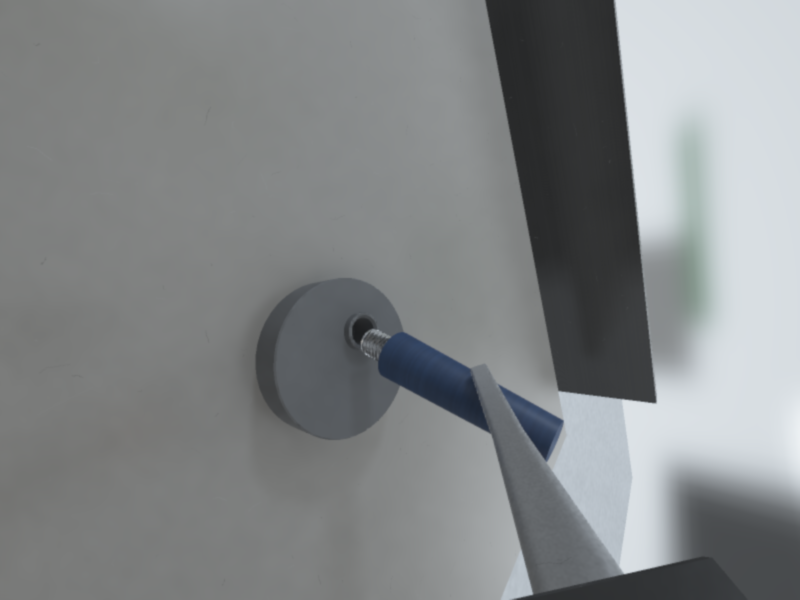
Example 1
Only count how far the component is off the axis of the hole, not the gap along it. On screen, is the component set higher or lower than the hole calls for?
lower
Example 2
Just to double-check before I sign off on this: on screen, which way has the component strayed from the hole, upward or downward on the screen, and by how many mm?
Downward, 5.5 mm
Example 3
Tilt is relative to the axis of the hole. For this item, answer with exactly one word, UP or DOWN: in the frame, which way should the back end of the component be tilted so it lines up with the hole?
UP
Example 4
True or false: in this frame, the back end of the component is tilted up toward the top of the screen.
False
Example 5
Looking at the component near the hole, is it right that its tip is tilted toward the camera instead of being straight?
Yes
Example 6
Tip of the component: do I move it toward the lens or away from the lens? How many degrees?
Away from the lens, 6°
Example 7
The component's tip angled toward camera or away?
toward
